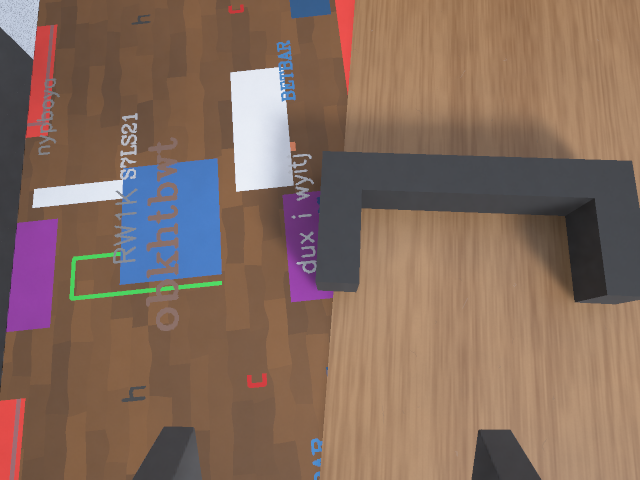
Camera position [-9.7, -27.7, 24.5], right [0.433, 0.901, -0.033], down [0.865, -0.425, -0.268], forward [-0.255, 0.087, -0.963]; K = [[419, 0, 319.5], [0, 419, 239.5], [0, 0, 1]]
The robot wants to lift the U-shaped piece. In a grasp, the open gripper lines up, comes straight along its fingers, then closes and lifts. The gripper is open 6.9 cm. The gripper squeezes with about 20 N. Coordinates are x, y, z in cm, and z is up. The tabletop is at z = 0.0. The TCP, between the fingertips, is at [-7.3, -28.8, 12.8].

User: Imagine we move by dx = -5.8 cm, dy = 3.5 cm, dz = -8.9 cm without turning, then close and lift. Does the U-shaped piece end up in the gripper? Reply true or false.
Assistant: false

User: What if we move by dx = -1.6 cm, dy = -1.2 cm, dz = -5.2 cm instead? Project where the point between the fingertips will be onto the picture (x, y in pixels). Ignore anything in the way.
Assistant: [286, 402]

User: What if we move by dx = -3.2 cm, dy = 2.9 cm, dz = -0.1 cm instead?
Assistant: [376, 297]

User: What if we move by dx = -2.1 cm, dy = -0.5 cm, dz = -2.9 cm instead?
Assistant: [292, 385]

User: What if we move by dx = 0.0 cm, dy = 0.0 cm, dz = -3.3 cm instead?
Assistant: [334, 438]

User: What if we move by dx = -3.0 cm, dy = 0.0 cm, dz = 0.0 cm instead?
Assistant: [286, 353]

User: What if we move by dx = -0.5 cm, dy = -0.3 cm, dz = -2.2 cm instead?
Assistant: [318, 432]
